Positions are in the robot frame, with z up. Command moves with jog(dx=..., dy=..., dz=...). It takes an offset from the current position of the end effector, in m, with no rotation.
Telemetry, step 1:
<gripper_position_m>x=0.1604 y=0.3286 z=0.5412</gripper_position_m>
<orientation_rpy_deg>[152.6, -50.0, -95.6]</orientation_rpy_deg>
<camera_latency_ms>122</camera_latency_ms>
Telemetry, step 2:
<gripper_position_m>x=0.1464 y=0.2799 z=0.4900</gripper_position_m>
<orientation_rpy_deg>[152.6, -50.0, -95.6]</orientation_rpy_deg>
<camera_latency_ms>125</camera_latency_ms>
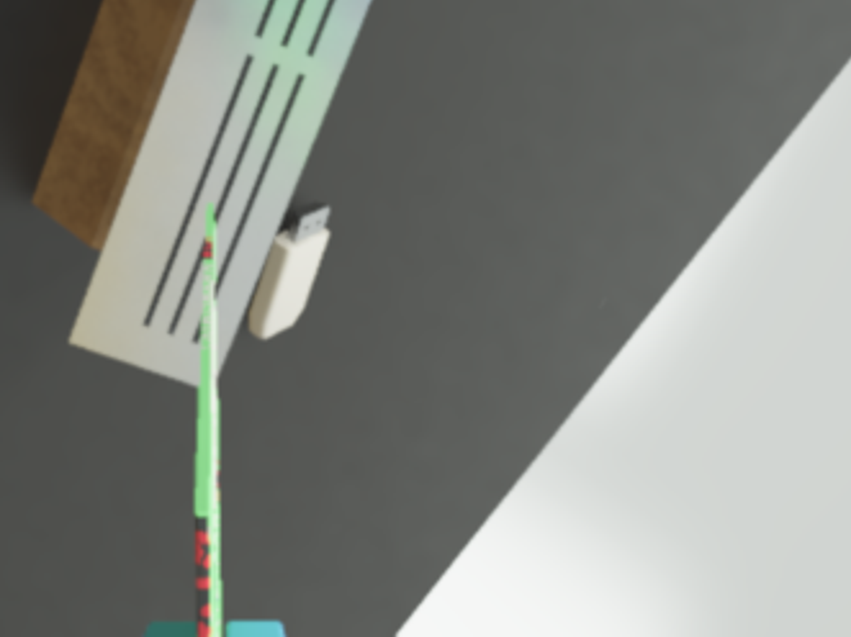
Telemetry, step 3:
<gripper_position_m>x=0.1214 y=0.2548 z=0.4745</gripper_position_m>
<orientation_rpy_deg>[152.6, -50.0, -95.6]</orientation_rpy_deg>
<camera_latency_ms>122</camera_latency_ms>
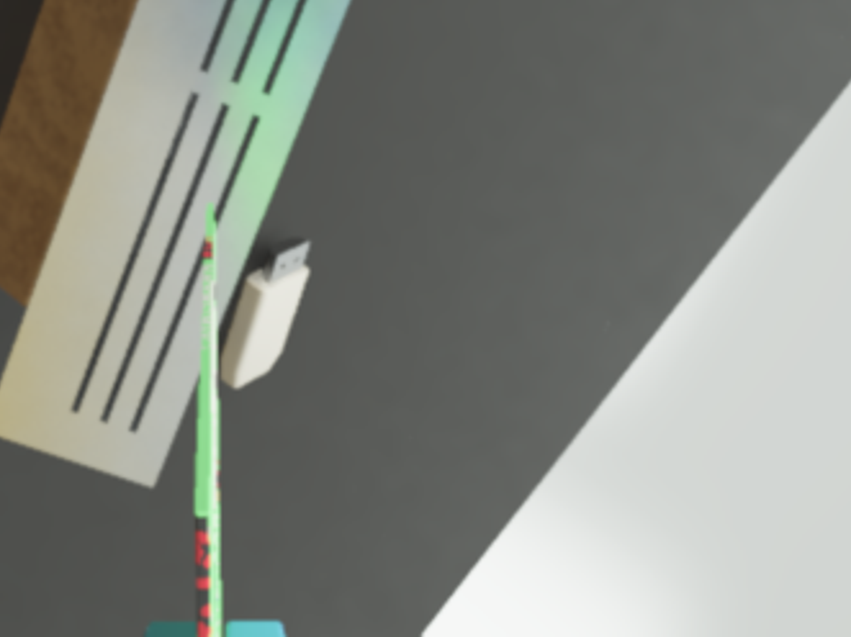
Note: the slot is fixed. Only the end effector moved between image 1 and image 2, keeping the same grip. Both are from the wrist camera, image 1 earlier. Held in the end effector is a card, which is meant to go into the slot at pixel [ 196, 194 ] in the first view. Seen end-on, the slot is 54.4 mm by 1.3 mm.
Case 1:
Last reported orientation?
[152.6, -50.0, -95.6]

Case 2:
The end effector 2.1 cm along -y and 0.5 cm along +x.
jog(dx=0.0050, dy=-0.0210, dz=0.0000)

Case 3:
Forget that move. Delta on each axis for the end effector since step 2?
x=-0.0250 y=-0.0251 z=-0.0155
